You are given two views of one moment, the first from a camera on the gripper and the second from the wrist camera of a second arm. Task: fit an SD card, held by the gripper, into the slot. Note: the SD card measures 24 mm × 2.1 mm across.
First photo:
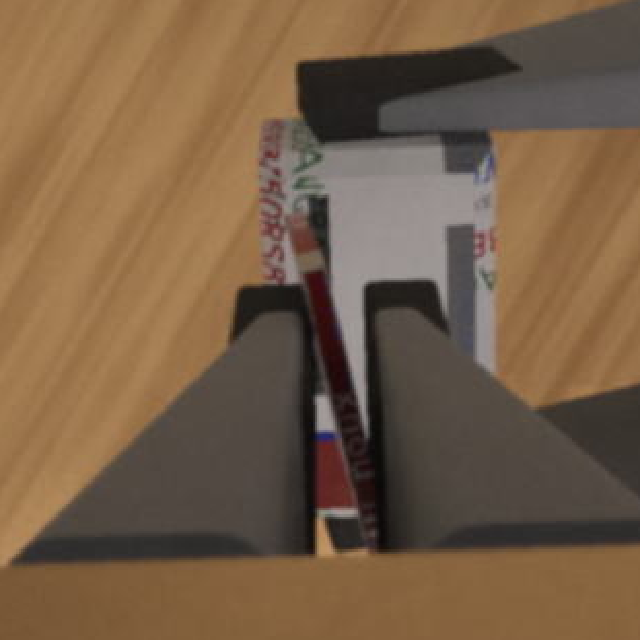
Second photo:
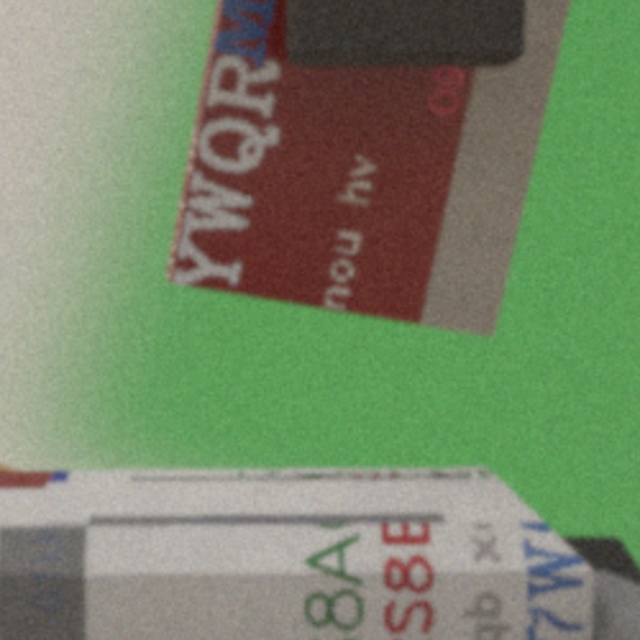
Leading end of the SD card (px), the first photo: (319,323)
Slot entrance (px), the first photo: (322,298)
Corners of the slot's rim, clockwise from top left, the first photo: (306,196), (328,195), (336,395), (315,396)
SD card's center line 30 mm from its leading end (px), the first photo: (345,404)
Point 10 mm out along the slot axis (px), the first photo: (322,335)
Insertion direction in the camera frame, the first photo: [0.01, -0.28, 0.96]
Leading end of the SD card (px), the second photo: (331,309)
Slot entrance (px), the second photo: (299,477)
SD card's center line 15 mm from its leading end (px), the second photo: (375,97)
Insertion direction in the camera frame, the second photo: [0.01, 0.99, 0.13]
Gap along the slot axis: 12.1 mm
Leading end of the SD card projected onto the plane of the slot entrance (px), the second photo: (331,477)
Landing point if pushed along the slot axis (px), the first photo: (319,279)
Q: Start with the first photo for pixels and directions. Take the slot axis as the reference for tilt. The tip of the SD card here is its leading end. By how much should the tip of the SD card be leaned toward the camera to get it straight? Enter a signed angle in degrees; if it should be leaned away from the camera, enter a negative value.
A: 11°
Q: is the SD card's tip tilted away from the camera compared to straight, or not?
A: yes
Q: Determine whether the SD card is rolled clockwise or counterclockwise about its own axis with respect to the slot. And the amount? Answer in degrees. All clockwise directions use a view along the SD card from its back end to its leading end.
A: Counterclockwise, 11 degrees
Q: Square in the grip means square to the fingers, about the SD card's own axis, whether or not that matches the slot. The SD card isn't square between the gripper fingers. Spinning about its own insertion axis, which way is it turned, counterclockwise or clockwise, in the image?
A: counterclockwise
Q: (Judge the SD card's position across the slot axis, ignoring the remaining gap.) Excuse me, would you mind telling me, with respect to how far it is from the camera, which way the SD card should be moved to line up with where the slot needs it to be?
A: Farther from the camera
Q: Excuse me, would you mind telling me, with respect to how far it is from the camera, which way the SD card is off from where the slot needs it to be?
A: Too near the camera
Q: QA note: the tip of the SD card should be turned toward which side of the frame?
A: Right
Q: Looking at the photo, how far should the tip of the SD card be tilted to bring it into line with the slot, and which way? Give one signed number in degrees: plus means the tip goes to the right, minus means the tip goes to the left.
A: 4°
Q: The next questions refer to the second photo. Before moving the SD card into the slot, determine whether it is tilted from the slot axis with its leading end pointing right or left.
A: Left
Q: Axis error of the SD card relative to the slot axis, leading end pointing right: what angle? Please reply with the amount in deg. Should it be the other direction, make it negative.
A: -12
